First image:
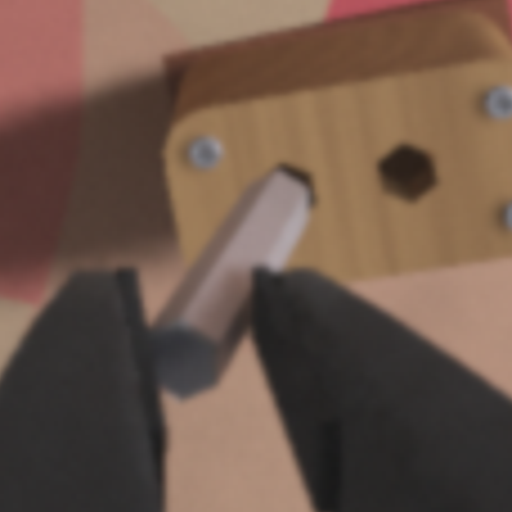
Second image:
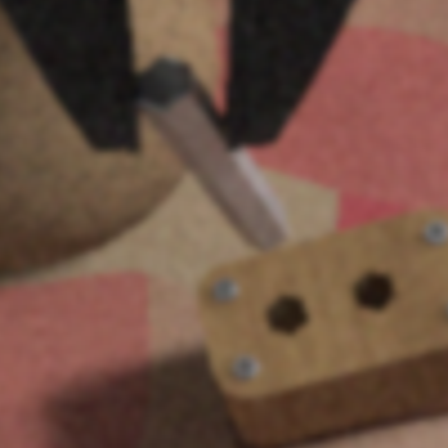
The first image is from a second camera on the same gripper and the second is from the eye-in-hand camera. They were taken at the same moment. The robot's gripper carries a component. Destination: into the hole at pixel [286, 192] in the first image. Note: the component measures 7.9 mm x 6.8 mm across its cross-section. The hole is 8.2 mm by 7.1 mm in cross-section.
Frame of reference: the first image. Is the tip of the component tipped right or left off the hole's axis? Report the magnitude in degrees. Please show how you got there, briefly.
Tip at (278, 201)
30 mm back along its center line: (222, 291)
If it were straight, that would be at (279, 288)
The difference has a component of 57.1 px left
At about 10.23 px/mm, that's 57.1 / 10.23 = 5.6 mm
Its rear end leans asin(5.6 / 30) = 11° that way, so its tip points right
Answer: right, 11°

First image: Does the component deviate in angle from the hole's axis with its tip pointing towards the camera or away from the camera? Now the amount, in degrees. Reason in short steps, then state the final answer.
Tip at (278, 201)
30 mm back along its center line: (222, 291)
If it were straight, that would be at (279, 288)
The difference has a component of 5.5 px away from the camera
At about 9.88 px/mm, that's 5.5 / 9.88 = 0.6 mm
Its rear end leans asin(0.6 / 30) = 1° that way, so its tip points towards the camera
Answer: towards, 1°

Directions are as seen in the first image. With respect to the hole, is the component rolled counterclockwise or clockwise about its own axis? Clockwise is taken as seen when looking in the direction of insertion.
clockwise

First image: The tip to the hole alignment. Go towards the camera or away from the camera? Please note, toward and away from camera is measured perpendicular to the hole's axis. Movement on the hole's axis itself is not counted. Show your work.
The first image: tip at (278, 201), hole at (286, 192)
The second image: tip at (267, 230), hole at (286, 314)
Let g be the gap along the axis, d the offset away from the first image's camera, and s the offset to the right in the first image
s ≈ -1.1 mm
In the first image it looks 1.0 mm out along the axis: 0.27 g + 0.96 d + 0.01 s = 1.0
In the second image it looks 13.5 mm out along the axis: 0.35 g - 0.93 d - 0.07 s = 13.5
Solving: g = 23.6 mm, d = -5.6 mm
Answer: away

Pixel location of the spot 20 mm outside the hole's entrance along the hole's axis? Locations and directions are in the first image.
(288, 239)

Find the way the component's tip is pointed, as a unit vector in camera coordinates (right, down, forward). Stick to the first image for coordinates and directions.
[0.30, -0.16, 0.94]

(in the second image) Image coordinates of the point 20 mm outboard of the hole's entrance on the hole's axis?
(279, 271)

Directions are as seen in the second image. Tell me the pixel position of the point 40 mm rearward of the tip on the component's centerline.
(183, 113)

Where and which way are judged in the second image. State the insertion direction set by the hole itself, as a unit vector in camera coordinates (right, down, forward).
[0.15, 0.27, 0.95]

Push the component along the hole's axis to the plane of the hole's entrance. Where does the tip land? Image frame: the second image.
(277, 285)

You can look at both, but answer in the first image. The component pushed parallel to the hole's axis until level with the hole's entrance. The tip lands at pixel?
(277, 150)
